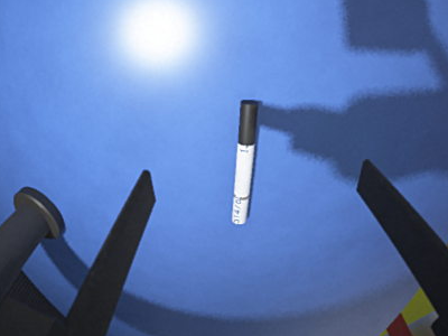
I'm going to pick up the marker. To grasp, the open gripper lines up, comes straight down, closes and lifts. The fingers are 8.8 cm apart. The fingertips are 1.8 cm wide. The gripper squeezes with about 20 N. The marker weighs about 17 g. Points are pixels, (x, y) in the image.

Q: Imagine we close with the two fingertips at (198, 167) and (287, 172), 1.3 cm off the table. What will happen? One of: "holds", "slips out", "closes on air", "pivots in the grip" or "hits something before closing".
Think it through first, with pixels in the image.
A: Way in: clear.
The fingers overlap it by 0.3 cm from their tips.
They meet a corner or a slope.
That's too steep for friction to hold.
Answer: slips out
